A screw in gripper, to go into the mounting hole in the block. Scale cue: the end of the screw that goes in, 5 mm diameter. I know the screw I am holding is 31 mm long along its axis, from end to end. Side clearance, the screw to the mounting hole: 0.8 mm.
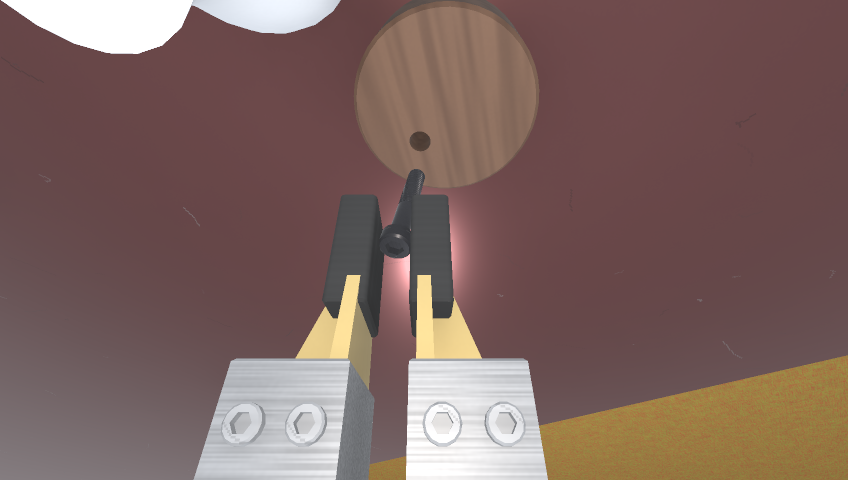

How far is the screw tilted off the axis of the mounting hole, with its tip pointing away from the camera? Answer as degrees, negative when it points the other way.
-1

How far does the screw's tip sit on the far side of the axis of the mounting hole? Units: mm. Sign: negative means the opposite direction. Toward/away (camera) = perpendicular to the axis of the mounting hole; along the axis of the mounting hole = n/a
5

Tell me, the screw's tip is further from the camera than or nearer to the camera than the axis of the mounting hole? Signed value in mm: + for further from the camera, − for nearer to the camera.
5

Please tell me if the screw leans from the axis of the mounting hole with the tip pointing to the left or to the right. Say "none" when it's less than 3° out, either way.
Right

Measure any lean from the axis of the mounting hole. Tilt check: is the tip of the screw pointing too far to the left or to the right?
right
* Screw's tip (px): (416, 175)
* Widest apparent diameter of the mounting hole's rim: 21 px
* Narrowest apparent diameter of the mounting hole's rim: 20 px
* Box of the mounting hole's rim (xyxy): [409, 131, 430, 151]
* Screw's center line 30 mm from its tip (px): (395, 244)
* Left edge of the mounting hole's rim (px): (409, 139)
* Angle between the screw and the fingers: 16°
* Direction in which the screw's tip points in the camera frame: [0.15, -0.66, 0.74]
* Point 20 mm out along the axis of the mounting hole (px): (414, 175)
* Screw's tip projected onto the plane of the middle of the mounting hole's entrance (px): (419, 155)
